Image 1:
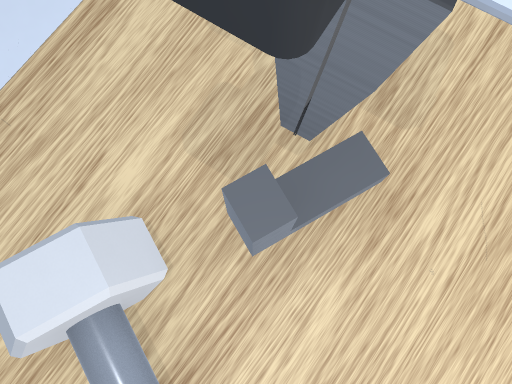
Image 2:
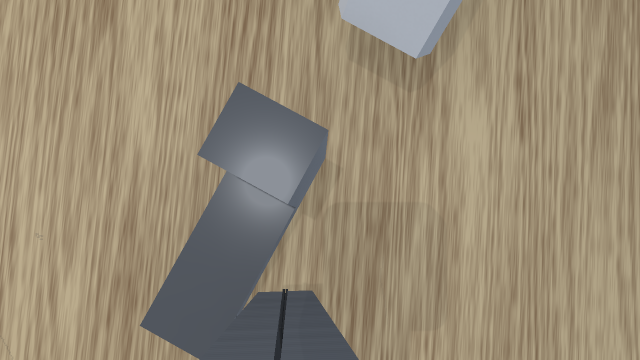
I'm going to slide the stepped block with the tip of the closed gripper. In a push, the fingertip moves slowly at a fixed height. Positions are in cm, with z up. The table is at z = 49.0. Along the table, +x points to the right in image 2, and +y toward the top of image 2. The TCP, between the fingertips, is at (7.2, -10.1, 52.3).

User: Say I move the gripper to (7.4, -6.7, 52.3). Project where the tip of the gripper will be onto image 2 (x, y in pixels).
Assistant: (294, 192)

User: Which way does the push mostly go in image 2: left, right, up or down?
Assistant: up

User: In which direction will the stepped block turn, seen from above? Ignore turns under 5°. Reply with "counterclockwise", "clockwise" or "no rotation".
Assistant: counterclockwise

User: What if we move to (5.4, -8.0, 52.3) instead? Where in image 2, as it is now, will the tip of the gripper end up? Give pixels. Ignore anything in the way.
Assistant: (224, 237)

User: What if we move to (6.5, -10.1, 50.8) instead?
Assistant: (269, 302)

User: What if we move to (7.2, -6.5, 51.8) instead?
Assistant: (288, 187)
